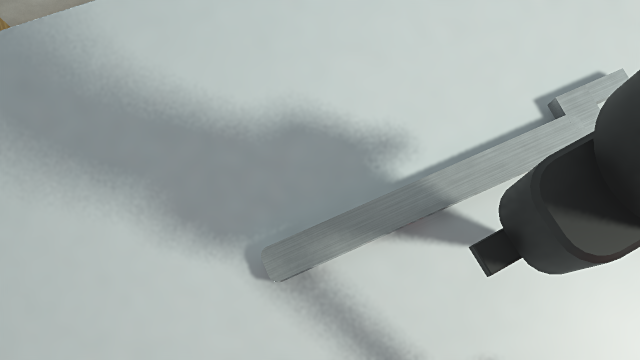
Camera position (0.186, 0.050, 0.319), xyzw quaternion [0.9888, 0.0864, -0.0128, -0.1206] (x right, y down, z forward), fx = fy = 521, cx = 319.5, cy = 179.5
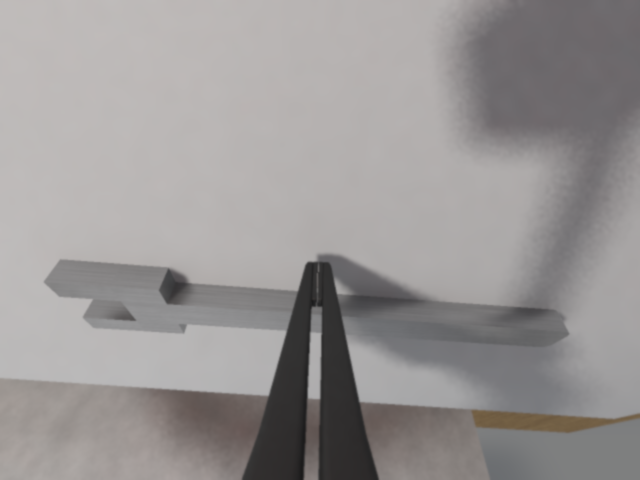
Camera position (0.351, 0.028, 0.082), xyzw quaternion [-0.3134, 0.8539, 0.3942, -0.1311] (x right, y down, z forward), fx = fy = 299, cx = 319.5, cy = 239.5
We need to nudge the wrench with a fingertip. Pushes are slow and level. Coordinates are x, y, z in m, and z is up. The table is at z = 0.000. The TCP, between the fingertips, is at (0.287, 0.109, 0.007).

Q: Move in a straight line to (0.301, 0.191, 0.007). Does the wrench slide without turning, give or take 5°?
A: No.

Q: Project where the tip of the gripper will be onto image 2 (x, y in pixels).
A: (207, 320)

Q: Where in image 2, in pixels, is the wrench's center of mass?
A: (305, 312)

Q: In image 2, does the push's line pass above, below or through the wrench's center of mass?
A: Above it
